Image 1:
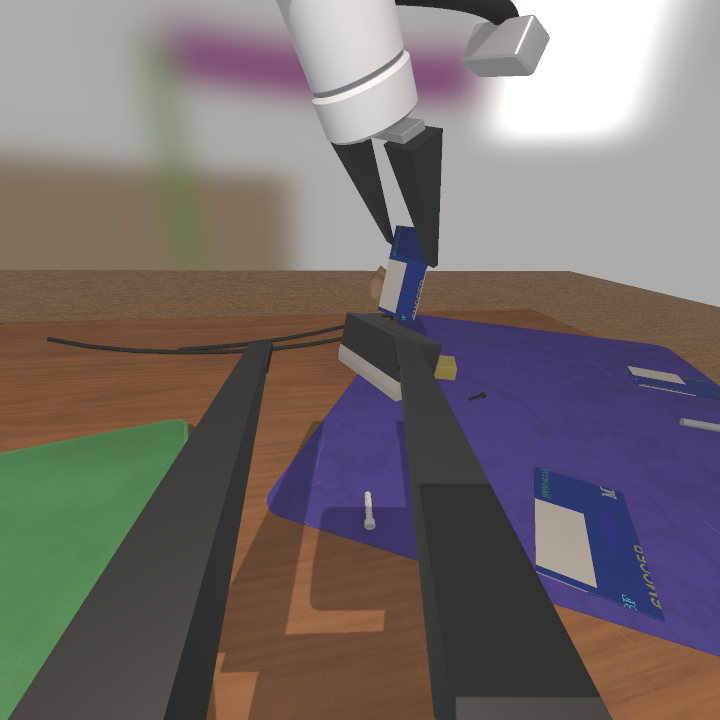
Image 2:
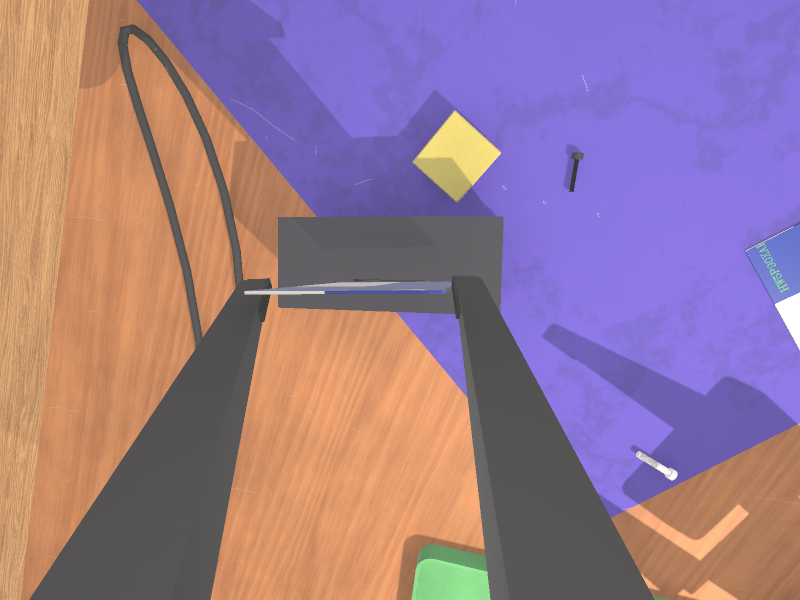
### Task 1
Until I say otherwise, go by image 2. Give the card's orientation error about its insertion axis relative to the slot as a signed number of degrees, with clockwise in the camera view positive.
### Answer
-2°
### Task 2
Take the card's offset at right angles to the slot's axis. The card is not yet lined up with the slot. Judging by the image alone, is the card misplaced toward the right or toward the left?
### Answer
Toward the left
